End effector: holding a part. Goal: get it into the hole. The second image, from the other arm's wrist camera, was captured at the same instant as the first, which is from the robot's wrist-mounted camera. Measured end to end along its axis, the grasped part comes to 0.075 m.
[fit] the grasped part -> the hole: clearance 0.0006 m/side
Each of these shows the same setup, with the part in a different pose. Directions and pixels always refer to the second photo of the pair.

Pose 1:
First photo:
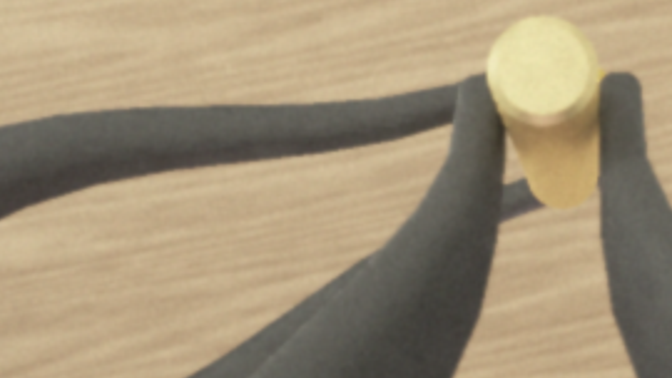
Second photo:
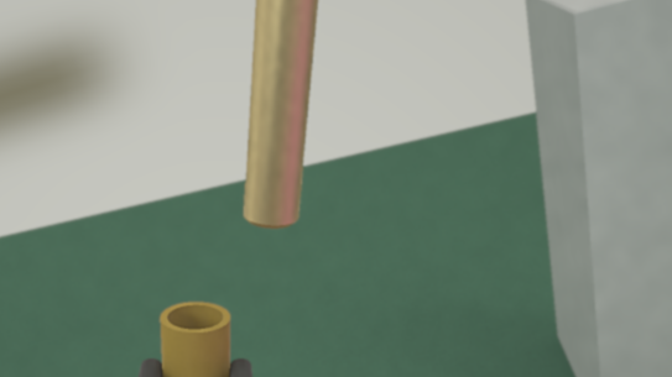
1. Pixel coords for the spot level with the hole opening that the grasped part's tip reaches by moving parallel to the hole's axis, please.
(266, 330)
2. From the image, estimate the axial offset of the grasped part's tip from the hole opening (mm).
20.6 mm

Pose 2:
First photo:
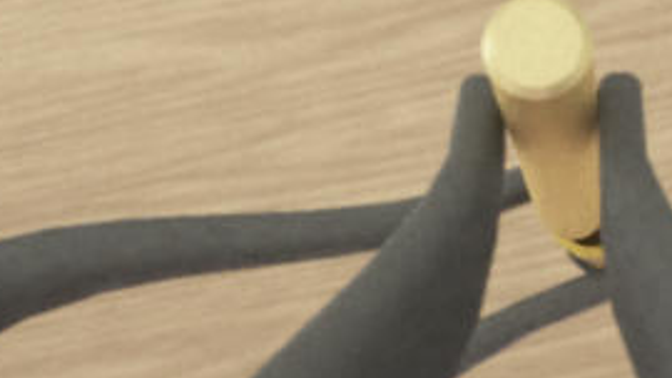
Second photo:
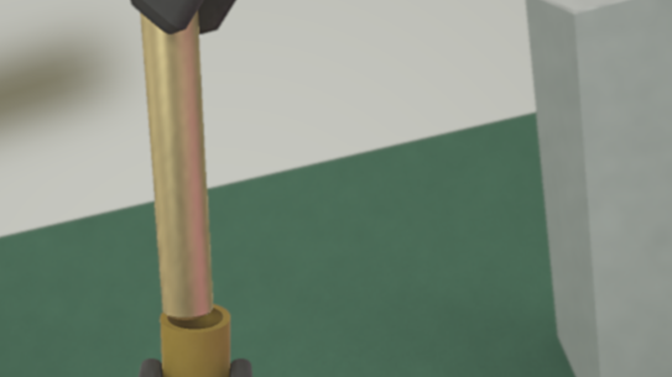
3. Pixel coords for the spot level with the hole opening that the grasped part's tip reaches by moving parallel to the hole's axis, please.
(188, 322)
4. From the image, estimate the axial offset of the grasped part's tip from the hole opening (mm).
2.0 mm
